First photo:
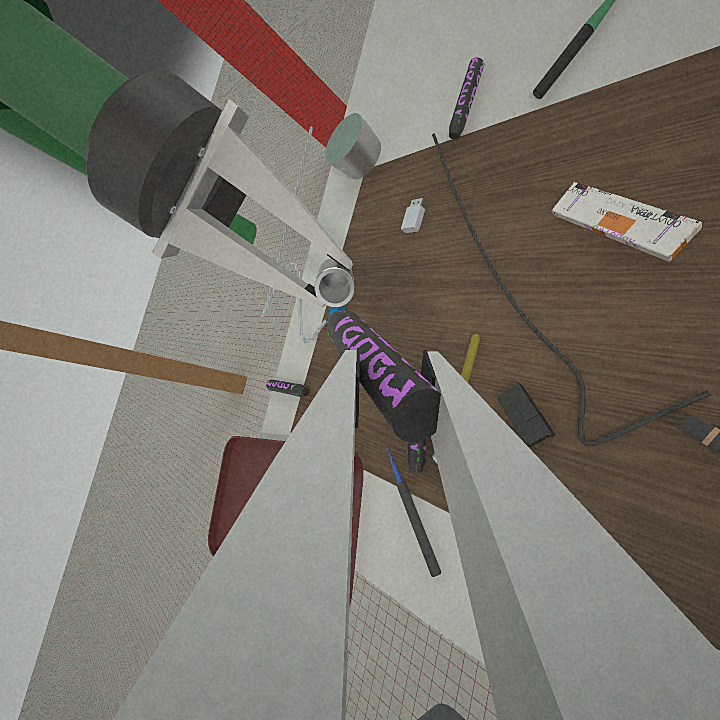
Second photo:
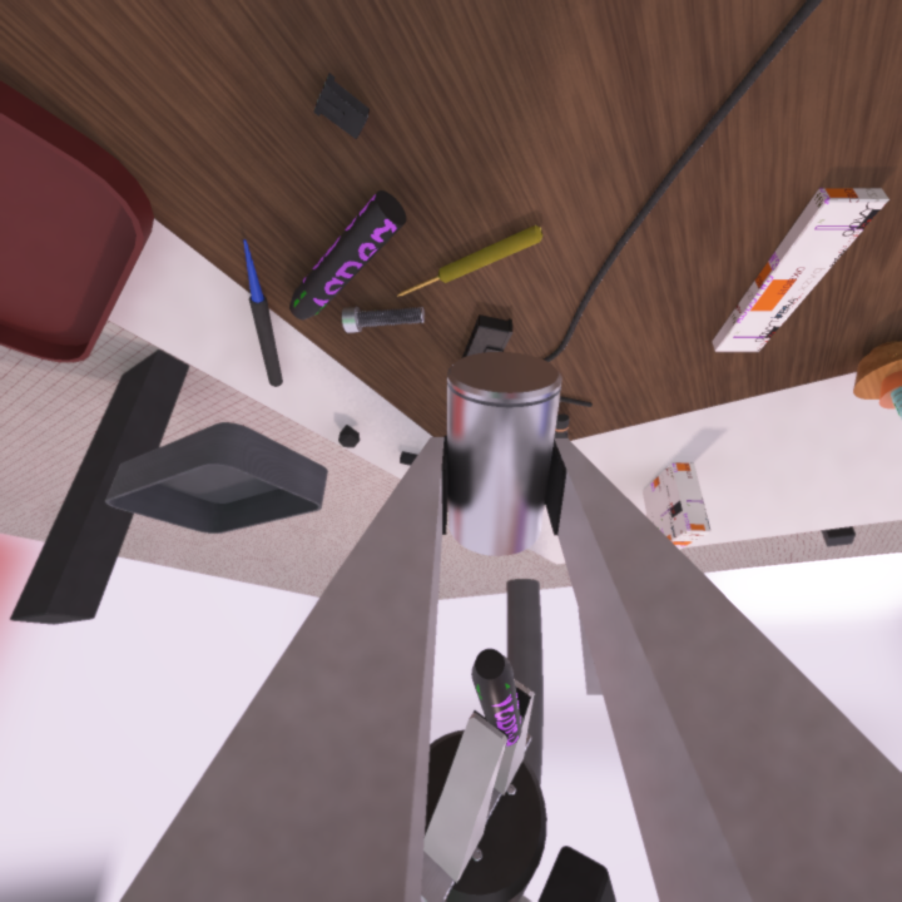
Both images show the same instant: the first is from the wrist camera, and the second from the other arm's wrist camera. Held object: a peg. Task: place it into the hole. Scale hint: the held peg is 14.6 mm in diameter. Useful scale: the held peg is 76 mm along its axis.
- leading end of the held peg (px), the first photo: [339, 321]
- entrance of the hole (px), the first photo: [334, 288]
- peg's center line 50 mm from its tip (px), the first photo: [381, 371]
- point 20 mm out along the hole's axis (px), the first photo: [334, 296]
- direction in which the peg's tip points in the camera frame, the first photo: [-0.33, -0.39, 0.86]
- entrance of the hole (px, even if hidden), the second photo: [494, 523]
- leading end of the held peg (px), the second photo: [489, 663]
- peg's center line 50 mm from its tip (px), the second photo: [501, 709]
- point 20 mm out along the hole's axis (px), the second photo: [490, 578]
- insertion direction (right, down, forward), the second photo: [0.01, -0.84, -0.54]
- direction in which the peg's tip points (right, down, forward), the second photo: [-0.13, -0.71, -0.69]
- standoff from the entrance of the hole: 63.8 mm
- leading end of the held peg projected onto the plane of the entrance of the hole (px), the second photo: [500, 517]
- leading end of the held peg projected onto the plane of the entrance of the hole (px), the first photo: [339, 288]

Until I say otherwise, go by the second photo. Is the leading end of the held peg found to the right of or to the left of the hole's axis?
right

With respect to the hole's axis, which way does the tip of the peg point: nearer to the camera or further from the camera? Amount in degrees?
nearer, 13°

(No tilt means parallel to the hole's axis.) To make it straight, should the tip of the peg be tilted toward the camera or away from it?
The tip should be tilted 13° away from the camera.

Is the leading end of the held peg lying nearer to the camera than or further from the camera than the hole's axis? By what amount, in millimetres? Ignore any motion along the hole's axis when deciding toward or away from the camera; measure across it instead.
further, 2.5 mm

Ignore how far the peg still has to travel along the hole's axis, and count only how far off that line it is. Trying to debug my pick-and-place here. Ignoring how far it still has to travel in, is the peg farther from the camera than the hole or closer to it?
Farther

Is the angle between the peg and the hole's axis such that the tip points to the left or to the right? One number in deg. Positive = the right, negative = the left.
-7

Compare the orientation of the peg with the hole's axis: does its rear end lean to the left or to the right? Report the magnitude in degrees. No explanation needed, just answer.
right, 7°

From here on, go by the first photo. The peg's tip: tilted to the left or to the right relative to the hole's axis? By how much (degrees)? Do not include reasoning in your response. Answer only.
left, 15°
